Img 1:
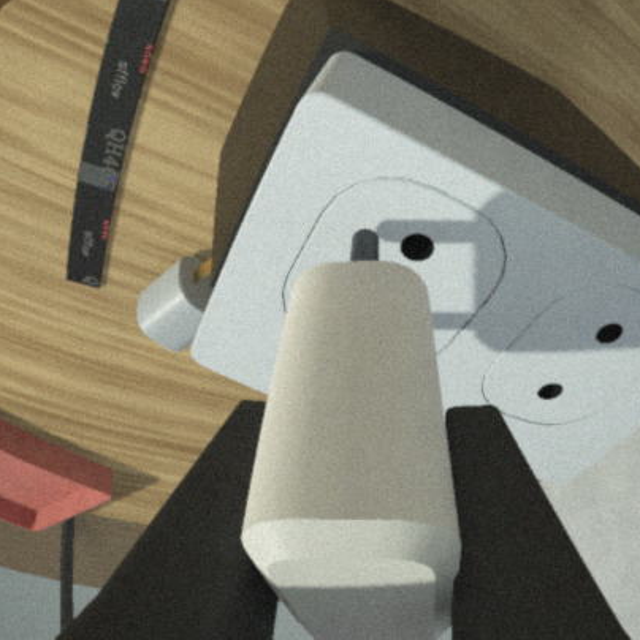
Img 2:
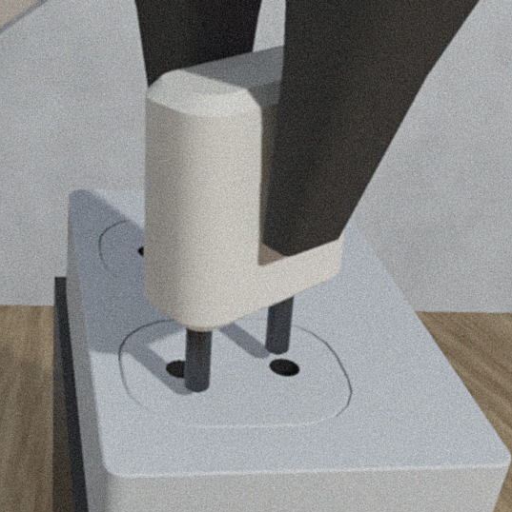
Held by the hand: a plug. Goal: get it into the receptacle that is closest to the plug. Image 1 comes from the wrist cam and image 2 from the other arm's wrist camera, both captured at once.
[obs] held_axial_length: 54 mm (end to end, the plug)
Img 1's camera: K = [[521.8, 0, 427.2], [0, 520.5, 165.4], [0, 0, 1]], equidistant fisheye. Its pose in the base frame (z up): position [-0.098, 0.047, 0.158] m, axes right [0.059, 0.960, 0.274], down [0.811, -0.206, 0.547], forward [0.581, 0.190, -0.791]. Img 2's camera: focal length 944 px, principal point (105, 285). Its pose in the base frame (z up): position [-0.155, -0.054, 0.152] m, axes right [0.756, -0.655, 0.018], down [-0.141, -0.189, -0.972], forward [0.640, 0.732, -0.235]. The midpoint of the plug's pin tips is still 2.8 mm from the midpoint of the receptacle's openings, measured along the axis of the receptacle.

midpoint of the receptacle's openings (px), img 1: (389, 286)
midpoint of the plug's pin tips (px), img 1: (369, 287)
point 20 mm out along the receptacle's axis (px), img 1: (383, 373)
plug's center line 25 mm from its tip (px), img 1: (366, 402)
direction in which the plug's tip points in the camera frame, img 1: [-0.07, -0.40, 0.91]
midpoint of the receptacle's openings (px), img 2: (233, 368)
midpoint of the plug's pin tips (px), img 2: (238, 367)
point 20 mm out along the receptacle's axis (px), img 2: (247, 273)
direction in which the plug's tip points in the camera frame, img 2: [0.01, 0.87, 0.49]
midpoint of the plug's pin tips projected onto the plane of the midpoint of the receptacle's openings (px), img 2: (236, 380)
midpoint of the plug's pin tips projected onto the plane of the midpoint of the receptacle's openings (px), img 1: (371, 277)
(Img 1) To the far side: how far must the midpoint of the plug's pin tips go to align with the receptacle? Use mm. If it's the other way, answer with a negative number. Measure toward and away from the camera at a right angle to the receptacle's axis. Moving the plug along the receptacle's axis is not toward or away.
1.7
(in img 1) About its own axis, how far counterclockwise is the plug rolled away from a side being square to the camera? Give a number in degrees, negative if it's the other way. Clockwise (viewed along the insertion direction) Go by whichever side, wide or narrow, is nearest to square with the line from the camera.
6
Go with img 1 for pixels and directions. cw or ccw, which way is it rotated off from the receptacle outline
ccw
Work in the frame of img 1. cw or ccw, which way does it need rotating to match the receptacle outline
cw
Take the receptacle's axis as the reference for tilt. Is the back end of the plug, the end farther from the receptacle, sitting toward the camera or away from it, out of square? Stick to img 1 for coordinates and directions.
Toward the camera
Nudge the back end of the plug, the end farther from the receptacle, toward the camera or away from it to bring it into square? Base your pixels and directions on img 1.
Away from it
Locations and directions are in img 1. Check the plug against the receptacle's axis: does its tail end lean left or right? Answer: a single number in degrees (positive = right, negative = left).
3
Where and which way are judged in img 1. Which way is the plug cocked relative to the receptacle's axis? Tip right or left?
left
